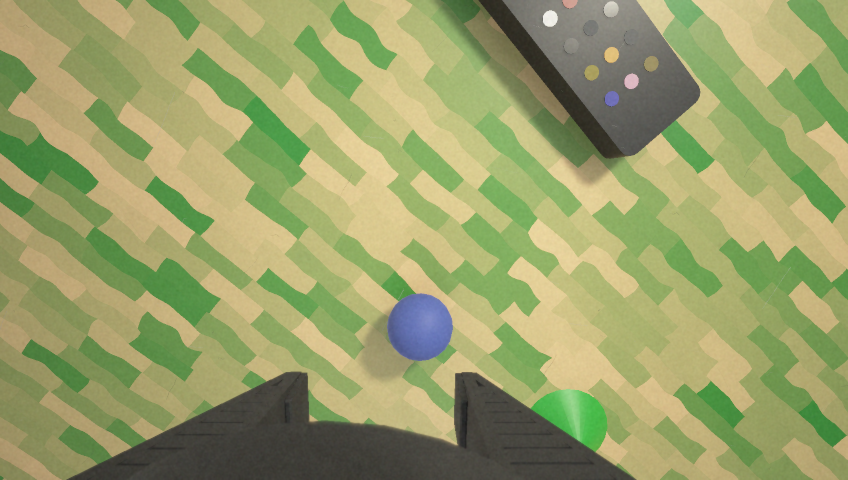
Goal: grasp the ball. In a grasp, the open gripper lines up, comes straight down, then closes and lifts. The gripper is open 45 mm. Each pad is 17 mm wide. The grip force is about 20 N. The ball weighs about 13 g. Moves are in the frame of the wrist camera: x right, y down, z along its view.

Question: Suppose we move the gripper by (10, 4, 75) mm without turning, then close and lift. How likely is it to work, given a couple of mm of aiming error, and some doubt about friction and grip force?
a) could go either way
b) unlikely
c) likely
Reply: a

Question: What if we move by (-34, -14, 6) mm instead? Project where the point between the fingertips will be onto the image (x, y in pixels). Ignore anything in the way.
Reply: (280, 345)

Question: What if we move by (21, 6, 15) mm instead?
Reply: (447, 394)

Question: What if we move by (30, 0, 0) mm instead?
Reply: (477, 397)

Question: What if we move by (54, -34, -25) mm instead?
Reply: (594, 301)

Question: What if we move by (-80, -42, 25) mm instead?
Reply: (180, 257)

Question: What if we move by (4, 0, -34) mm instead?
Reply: (380, 469)

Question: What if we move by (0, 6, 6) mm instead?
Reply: (384, 409)
